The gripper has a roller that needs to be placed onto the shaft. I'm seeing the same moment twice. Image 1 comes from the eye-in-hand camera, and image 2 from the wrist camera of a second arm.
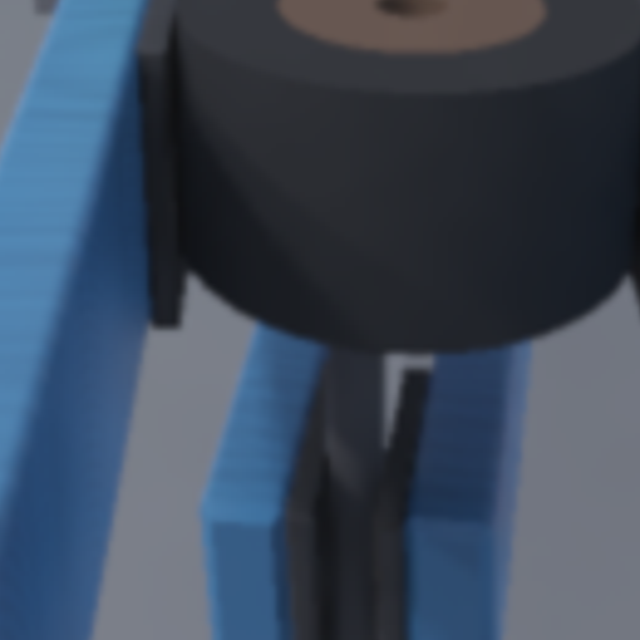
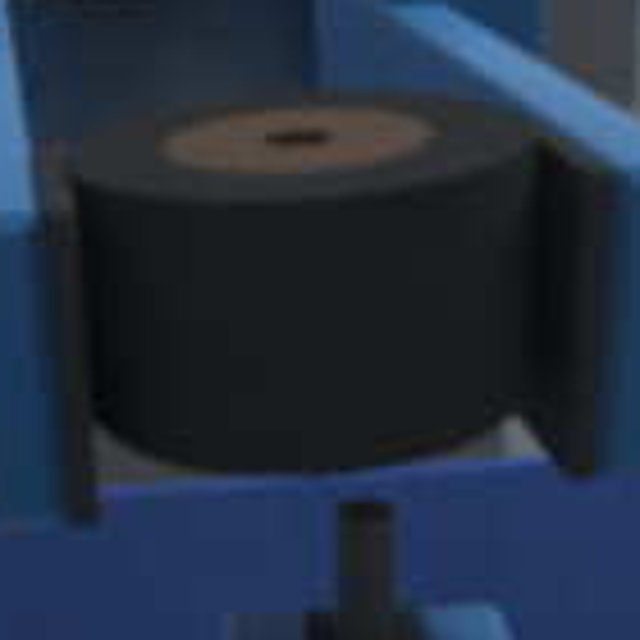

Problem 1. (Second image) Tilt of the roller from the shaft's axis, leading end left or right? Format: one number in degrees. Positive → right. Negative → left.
1.4

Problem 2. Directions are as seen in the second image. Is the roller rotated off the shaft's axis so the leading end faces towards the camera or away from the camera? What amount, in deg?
away, 0.3 degrees

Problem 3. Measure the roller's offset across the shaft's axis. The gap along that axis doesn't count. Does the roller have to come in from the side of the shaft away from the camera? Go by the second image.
Yes

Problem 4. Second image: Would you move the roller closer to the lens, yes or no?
Yes
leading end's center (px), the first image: (405, 247)
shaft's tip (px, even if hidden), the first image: (355, 328)
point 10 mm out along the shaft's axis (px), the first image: (354, 210)
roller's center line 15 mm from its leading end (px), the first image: (409, 58)
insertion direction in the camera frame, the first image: [0.02, 0.95, 0.31]
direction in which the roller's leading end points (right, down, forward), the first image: [0.00, 0.95, 0.31]
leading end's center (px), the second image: (308, 395)
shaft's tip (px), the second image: (364, 510)
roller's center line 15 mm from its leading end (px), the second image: (299, 196)
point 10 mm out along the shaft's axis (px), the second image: (364, 385)
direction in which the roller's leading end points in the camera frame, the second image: [0.07, 0.88, 0.47]
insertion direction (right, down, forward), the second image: [0.04, 0.88, 0.47]
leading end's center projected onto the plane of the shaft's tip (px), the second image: (310, 499)
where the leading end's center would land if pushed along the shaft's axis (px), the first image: (405, 348)

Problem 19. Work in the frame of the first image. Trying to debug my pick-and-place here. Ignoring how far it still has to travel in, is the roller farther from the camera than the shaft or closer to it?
Closer

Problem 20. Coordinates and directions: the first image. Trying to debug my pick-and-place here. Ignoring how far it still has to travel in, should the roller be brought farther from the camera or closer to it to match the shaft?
Farther
